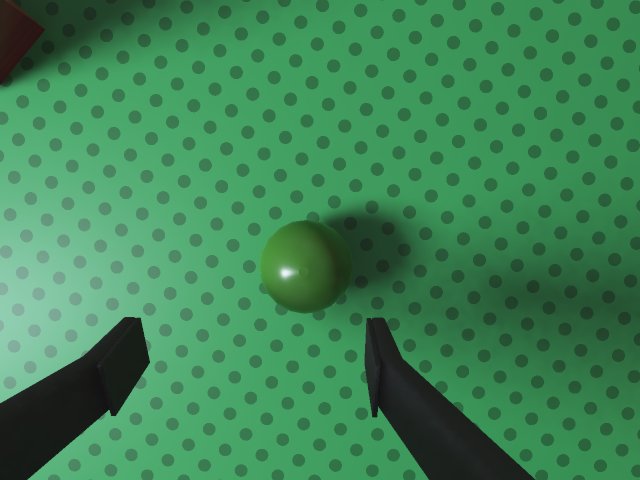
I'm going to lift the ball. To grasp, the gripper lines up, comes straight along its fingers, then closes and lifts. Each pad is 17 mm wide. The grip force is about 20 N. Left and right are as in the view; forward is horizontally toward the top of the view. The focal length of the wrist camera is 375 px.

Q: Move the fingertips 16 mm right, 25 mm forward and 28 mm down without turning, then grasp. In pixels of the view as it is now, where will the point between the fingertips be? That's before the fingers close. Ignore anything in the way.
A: (311, 252)

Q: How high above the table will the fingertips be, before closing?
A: 21 mm

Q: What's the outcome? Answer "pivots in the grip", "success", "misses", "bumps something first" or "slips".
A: success

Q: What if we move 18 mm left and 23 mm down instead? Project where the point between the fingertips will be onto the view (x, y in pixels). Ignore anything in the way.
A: (218, 320)

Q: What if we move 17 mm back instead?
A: (255, 393)
